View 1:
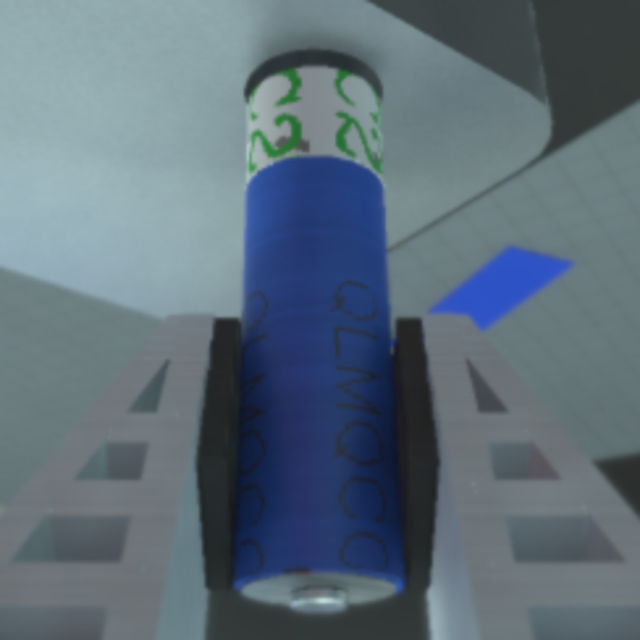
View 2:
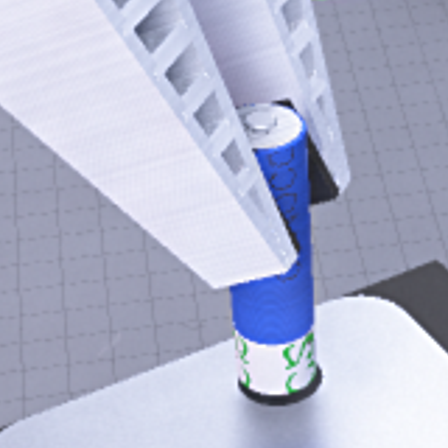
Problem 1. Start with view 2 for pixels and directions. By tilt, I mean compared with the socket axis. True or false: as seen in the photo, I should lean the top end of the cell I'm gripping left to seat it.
True
